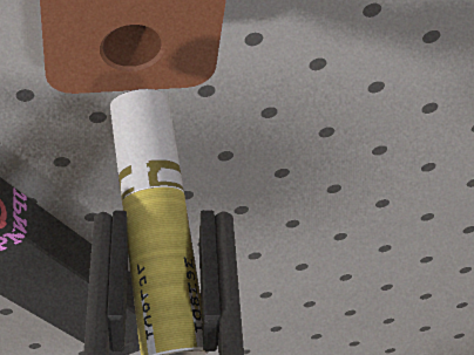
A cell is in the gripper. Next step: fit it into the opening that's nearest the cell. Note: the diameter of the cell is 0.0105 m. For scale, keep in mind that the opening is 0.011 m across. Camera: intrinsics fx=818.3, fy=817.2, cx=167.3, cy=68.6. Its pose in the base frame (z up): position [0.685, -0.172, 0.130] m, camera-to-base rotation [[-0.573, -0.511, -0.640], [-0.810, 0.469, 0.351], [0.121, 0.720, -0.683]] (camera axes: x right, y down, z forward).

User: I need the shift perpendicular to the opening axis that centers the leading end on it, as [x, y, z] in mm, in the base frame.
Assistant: [0.7, -0.5, 0.0]

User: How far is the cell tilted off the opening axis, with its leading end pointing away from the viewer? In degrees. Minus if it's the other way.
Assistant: -14.9

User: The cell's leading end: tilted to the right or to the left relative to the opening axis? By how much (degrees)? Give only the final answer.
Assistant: Left, 0.6°

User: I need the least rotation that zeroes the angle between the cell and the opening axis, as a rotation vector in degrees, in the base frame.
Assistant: [7, 13, 0]

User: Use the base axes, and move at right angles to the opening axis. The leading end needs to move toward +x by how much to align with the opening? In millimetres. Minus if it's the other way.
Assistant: 0.7

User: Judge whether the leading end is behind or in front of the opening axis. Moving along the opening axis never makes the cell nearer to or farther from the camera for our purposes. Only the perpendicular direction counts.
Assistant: Behind

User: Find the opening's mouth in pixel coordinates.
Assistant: (132, 48)

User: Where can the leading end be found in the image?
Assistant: (139, 101)

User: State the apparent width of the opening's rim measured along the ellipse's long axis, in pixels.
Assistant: 59 px

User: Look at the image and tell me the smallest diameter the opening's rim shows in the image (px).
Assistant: 41 px

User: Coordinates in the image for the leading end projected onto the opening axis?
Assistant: (138, 98)

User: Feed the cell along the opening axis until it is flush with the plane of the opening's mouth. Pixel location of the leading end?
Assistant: (132, 51)
